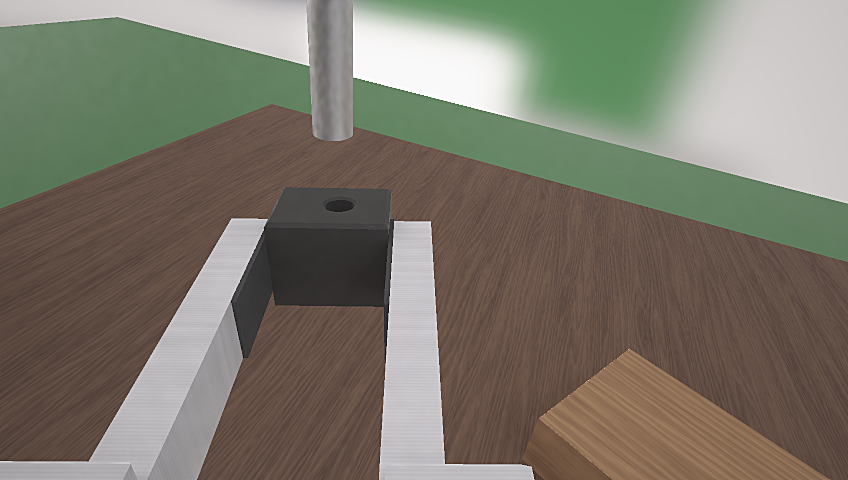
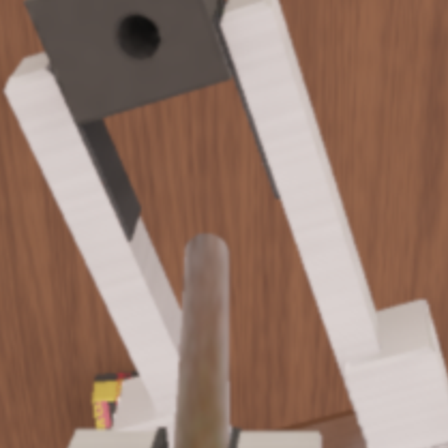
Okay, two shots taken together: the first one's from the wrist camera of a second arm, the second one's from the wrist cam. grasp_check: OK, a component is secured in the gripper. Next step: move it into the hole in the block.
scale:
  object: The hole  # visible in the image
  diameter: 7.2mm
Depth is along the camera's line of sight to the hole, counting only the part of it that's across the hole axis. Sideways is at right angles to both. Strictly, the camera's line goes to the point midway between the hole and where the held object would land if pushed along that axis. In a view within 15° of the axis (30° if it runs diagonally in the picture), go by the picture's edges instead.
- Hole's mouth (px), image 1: (339, 204)
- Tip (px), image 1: (333, 132)
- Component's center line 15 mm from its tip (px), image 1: (330, 42)
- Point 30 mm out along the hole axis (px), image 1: (332, 79)
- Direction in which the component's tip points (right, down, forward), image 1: [-0.07, 0.81, 0.58]
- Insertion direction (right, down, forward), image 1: [-0.03, 0.86, 0.52]
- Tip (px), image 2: (206, 253)
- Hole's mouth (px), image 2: (138, 38)
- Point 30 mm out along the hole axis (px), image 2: (110, 87)
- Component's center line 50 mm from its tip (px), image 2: (201, 430)
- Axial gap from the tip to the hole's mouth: 2.80 cm
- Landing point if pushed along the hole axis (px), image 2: (219, 192)
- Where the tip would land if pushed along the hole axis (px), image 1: (341, 268)
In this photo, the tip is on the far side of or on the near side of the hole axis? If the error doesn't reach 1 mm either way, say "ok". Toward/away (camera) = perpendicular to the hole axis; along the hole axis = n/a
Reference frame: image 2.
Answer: Far side
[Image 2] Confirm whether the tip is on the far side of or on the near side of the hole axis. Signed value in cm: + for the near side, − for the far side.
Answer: -1.96
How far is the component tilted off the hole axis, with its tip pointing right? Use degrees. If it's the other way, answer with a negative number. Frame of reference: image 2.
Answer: -5
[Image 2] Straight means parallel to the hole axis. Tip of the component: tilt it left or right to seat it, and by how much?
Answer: Right by 5°
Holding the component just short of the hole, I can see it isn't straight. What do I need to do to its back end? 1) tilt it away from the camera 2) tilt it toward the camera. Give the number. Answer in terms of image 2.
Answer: 2
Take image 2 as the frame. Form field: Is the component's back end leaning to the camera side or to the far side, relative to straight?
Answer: The back end leans 2° to the far side.
